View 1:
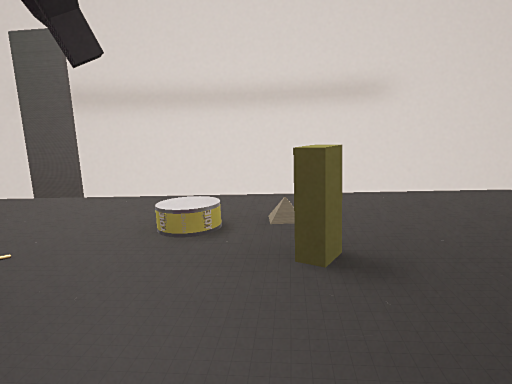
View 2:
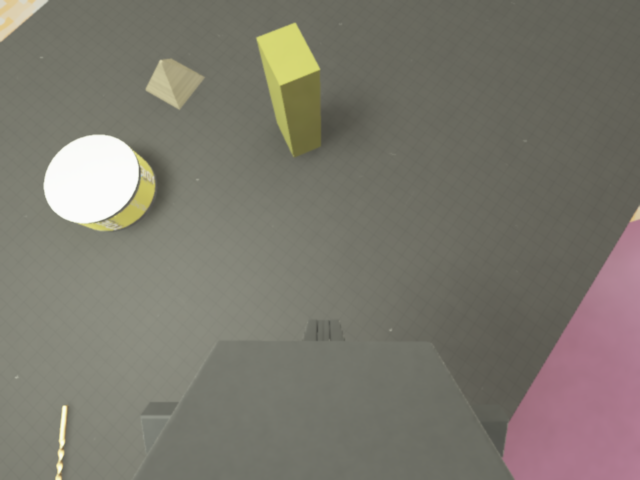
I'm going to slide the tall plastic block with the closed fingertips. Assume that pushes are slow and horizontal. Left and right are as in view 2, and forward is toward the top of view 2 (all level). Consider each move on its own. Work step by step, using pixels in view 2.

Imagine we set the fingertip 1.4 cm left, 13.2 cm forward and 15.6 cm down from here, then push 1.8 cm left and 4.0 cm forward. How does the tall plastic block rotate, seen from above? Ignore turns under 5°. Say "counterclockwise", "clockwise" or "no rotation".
Center of mass: (294, 101)
Path: (308, 184) to (290, 147)
Looking along the push, its line passes 1.5 cm left of the center of mass.
Pushing on the left turns it clockwise.
Answer: clockwise

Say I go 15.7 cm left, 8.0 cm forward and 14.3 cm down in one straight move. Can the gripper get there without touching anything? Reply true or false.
Path of the gripper's tip: (323, 337) to (150, 234)
Height above the table: 16.8 cm to 2.5 cm
Nothing is in the way.
Answer: true
